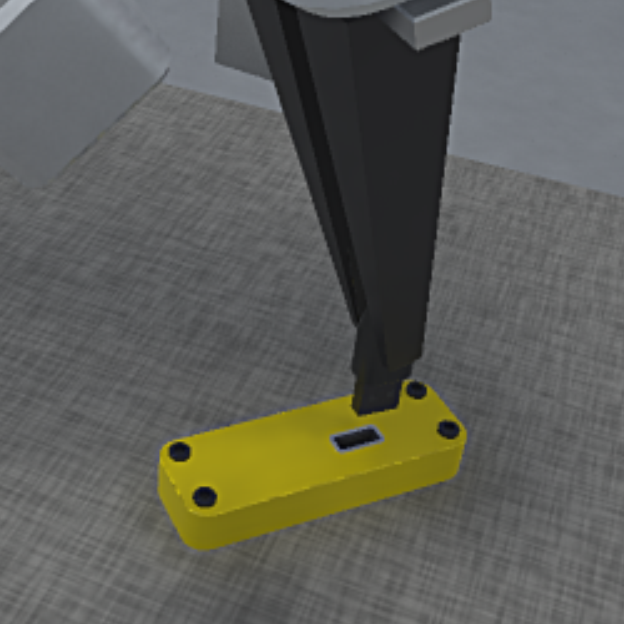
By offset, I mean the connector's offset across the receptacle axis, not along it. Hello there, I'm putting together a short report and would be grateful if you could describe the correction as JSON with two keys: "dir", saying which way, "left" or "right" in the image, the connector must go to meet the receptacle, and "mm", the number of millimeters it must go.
{"dir": "left", "mm": 3}

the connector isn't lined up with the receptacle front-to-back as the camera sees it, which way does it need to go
forward, toward the camera
